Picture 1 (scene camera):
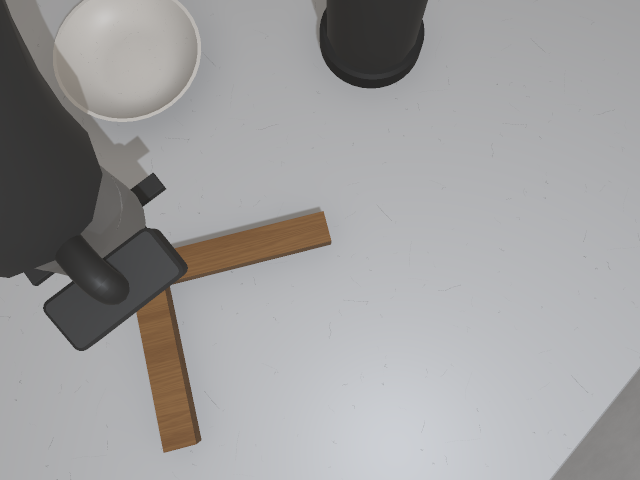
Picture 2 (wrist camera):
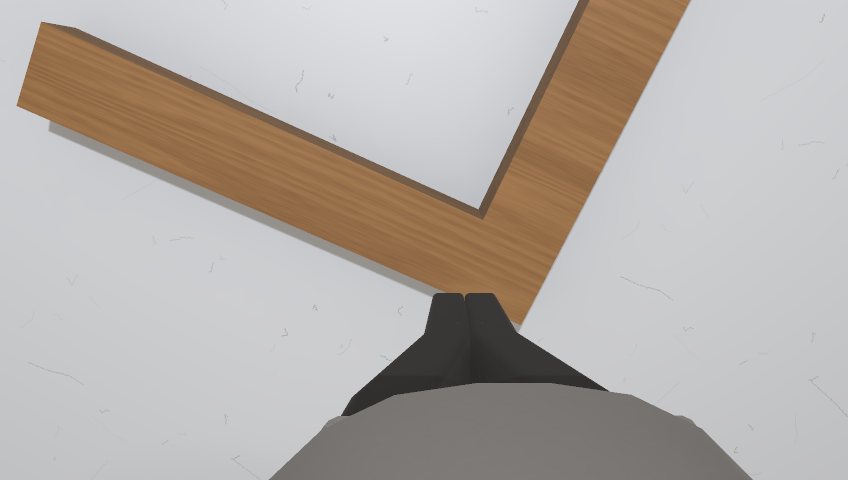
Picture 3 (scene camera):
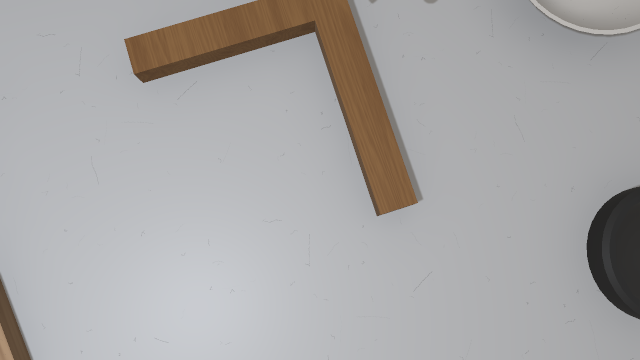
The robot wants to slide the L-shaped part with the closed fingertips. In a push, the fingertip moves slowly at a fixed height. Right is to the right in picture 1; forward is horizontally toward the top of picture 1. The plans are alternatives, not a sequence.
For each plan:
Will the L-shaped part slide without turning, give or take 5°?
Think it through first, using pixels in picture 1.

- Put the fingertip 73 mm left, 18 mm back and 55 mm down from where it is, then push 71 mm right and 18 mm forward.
Center of mass: [203, 300]
Path: [70, 282] to [158, 260]
Looking along the push, its line passes 40 mm left of the center of mass.
Pushing on the left turns it clockwise.
Answer: No

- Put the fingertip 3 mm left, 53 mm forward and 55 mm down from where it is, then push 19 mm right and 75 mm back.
Center of mass: [203, 300]
Path: [160, 197] to [180, 288]
Looking along the push, its line passes 16 mm right of the center of mass.
Pushing on the right turns it counterclockwise.
Answer: No

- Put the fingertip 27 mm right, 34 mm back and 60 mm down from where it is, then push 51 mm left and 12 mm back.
Center of mass: [203, 300]
Path: [195, 303] to [131, 318]
The line of the push goes through the center of mass.
That leaves almost no lever to turn it.
Answer: Yes

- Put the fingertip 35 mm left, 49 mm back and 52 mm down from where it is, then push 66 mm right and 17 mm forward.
Center of mass: [203, 300]
Path: [113, 322] to [198, 300]
The line of the push goes through the center of mass.
That leaves almost no lever to turn it.
Answer: Yes

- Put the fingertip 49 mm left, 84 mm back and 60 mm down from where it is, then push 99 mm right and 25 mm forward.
Center of mass: [203, 300]
Path: [96, 366] to [223, 334]
Looking along the push, its line passes 30 mm right of the center of mass.
Pushing on the right turns it counterclockwise.
Answer: No

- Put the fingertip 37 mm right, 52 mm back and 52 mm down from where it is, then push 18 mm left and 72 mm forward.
Center of mass: [203, 300]
Path: [204, 325] to [185, 235]
Looking along the push, its line passes 3 mm left of the center of mass.
That leaves almost no lever to turn it.
Answer: Yes

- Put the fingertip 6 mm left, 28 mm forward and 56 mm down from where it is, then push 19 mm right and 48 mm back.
Center of mass: [203, 300]
Path: [156, 227] to [177, 285]
Looking along the push, its line passes 16 mm right of the center of mass.
Pushing on the right turns it counterclockwise.
Answer: No

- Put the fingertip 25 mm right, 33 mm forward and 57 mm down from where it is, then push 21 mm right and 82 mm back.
Center of mass: [203, 300]
Path: [194, 221] to [217, 322]
Looking along the push, its line passes 7 mm left of the center of mass.
Pushing on the left turns it clockwise.
Answer: No
